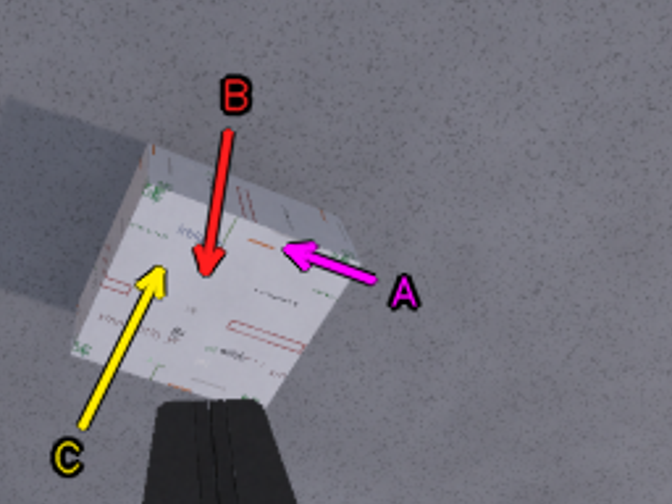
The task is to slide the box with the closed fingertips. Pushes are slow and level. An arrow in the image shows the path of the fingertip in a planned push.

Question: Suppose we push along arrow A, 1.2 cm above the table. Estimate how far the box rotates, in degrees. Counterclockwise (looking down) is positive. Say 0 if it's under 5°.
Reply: 16
